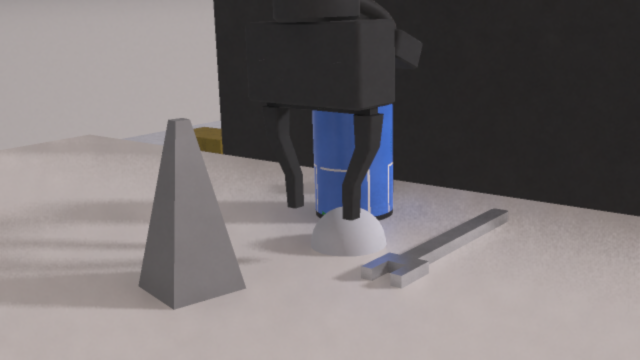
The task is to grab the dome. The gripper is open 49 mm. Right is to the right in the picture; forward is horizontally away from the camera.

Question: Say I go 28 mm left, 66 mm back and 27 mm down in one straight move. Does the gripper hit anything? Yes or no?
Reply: No
